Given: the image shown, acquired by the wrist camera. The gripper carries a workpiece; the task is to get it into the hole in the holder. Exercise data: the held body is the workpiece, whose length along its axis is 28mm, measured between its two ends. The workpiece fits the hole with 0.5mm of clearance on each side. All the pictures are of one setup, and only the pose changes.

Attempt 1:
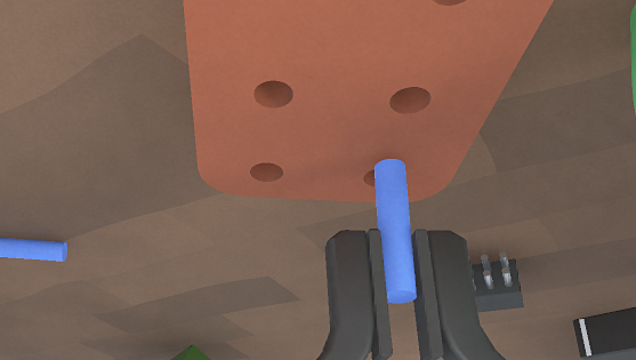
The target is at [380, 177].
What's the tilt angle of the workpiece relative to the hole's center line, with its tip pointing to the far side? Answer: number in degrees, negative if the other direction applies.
0
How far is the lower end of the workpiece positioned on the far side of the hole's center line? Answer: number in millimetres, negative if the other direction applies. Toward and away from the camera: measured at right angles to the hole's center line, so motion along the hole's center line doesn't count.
-5.7
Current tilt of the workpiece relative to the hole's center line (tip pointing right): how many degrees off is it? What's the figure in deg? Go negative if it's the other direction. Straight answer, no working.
0
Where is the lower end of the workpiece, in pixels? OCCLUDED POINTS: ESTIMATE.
[389, 167]

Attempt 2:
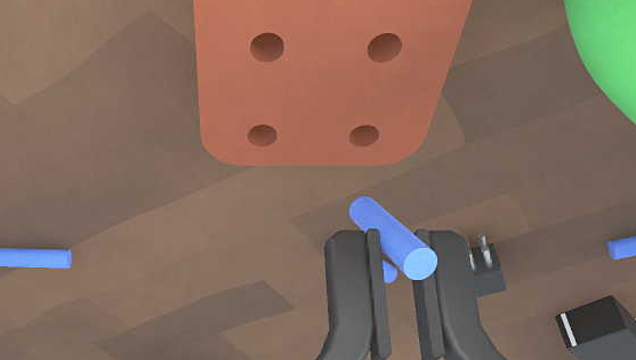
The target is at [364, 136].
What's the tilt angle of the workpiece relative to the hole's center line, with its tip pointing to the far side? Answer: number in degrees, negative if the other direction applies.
+27
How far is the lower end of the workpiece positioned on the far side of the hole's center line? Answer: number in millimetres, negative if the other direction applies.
-1.8
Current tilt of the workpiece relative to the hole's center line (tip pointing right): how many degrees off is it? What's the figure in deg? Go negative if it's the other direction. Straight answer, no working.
-17
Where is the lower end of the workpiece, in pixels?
[363, 210]

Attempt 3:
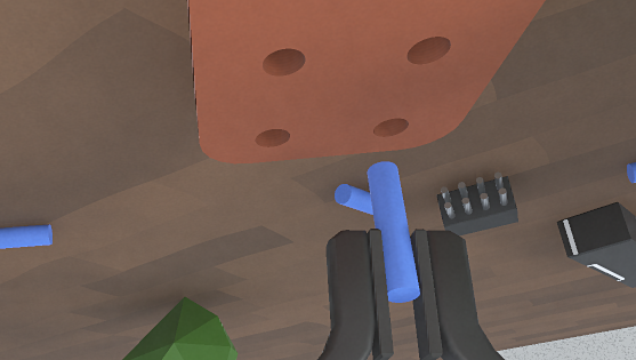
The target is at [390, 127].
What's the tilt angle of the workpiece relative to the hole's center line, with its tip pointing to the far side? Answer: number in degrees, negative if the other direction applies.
+13
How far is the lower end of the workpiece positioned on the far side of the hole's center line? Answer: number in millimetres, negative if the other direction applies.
+2.6
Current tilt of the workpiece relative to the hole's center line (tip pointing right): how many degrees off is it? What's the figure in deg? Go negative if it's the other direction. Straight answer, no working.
+2
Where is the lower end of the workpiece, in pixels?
[382, 171]

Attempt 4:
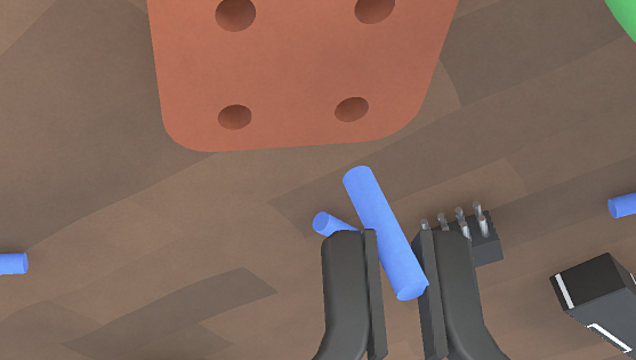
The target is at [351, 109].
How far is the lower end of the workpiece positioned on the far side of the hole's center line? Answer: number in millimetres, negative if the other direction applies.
+6.2
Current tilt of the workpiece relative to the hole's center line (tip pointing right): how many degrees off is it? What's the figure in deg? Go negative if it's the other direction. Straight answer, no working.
-9
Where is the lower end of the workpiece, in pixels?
[356, 176]

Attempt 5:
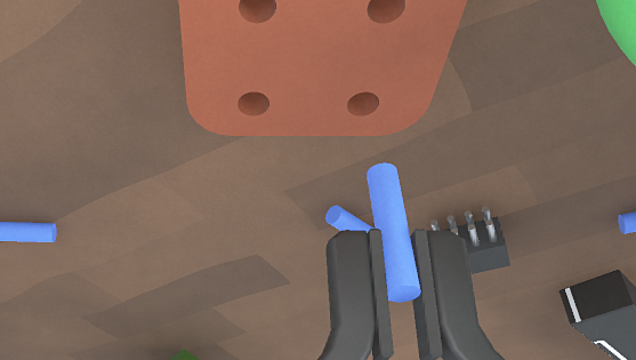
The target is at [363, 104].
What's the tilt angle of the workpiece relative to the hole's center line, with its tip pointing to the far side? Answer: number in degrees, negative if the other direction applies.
0
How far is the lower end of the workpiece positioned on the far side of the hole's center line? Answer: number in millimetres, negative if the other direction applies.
+1.2
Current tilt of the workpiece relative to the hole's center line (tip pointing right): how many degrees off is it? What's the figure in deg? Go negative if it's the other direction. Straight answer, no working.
0
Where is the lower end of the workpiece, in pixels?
[381, 173]

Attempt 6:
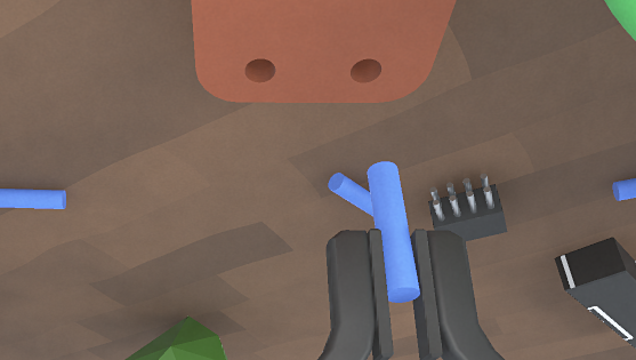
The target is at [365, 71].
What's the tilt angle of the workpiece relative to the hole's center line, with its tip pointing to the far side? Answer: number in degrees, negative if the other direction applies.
0
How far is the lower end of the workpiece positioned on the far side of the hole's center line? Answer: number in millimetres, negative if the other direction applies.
0.0
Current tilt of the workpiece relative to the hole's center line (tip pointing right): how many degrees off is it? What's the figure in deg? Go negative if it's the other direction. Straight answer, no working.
0
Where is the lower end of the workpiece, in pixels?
[382, 171]

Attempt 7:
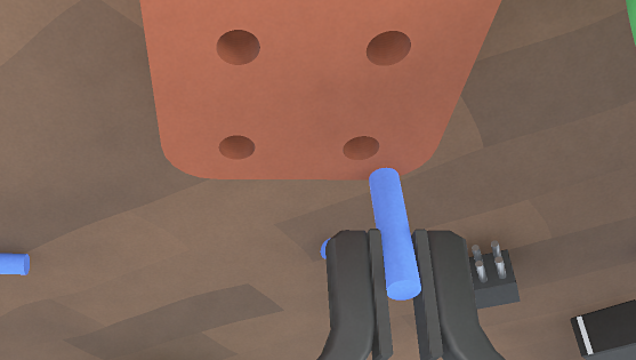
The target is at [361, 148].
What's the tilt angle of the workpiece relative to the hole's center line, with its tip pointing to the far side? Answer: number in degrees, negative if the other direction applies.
+8
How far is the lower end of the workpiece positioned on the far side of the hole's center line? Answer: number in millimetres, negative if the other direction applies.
+10.0
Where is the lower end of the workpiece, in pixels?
[383, 178]

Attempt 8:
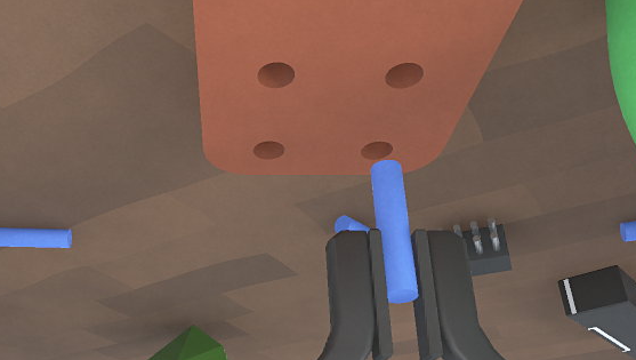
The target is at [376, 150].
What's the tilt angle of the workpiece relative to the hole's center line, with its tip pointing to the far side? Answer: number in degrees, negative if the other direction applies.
+3
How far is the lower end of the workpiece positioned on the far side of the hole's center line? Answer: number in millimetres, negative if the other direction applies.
-9.2
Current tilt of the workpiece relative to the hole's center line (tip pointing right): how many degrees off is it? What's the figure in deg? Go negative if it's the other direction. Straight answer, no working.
+1
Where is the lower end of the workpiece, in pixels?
[385, 169]
